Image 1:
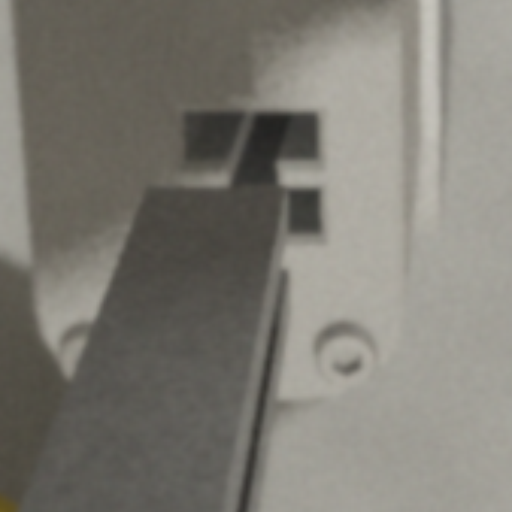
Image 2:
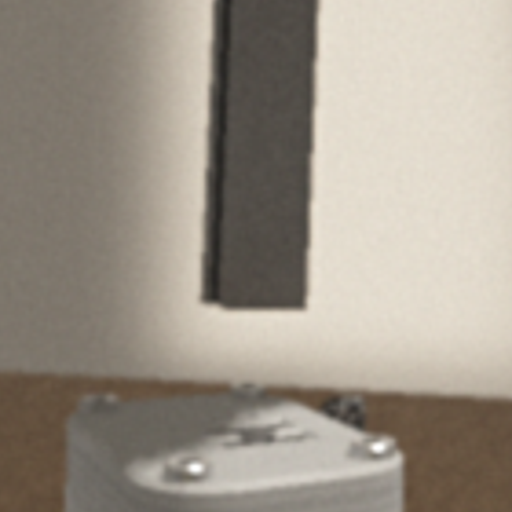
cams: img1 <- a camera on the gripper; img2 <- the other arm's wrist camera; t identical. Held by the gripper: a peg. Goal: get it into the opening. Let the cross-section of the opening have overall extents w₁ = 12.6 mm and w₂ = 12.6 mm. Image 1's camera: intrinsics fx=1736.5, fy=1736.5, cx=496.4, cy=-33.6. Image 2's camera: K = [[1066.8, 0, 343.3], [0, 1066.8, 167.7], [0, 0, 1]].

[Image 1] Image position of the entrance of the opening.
[252, 176]
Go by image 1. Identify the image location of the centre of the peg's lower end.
[219, 250]
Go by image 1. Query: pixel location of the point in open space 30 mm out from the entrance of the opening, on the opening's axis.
[200, 330]
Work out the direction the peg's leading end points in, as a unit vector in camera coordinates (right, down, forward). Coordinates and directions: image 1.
[-0.04, -0.27, 0.96]
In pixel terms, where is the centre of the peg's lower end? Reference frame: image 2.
[252, 306]
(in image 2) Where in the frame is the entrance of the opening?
[256, 432]
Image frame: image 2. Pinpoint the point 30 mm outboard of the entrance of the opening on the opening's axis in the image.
[258, 215]
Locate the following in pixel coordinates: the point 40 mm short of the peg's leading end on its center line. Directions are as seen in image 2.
[264, 22]
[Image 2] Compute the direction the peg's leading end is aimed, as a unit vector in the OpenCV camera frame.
[-0.04, 1.00, -0.04]
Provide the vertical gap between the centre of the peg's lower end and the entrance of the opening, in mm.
17.3 mm
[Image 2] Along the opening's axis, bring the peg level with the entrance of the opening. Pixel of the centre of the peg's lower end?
[251, 431]
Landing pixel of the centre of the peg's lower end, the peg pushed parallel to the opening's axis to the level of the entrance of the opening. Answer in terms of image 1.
[247, 169]
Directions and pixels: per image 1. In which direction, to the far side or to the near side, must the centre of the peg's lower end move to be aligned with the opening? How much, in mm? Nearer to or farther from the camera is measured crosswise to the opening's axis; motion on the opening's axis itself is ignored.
Far side, 0.5 mm
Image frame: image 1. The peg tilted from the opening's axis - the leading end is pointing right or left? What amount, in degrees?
Left, 2 degrees
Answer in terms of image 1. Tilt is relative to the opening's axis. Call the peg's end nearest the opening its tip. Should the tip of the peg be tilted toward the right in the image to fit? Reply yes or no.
yes
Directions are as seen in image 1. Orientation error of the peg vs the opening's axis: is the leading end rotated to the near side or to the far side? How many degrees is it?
Far side, 1 degree
